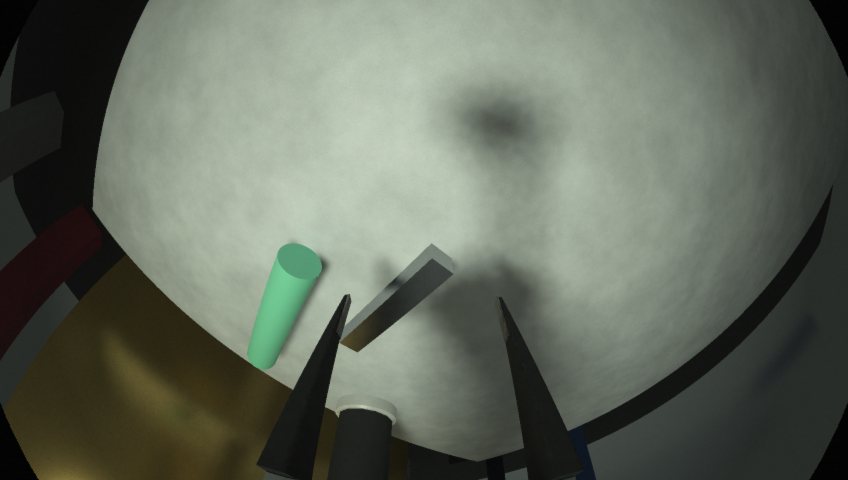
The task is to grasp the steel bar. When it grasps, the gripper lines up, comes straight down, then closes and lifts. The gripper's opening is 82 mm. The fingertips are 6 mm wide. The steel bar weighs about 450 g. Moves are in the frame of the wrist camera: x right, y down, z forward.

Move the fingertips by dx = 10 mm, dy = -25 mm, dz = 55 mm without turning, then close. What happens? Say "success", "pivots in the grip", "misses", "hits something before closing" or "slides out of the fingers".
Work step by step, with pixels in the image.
Open fingertips: [382, 250] and [491, 252]
Their height above the table: 9 mm
Way in: clear.
The fingers overlap it by 12 mm from their tips.
They meet a corner or a slope.
That's too steep for friction to hold.
Answer: slides out of the fingers

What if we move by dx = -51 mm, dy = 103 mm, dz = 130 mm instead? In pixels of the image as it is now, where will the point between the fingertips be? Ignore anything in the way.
[376, 364]

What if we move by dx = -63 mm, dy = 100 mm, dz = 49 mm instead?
[347, 400]

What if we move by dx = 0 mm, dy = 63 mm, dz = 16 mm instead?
[423, 385]

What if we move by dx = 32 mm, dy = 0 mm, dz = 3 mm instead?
[478, 298]

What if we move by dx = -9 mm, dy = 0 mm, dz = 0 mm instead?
[406, 300]

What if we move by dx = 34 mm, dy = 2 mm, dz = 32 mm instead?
[473, 292]

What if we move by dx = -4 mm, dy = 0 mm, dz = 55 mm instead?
[417, 284]

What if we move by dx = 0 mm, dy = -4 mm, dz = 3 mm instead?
[423, 291]
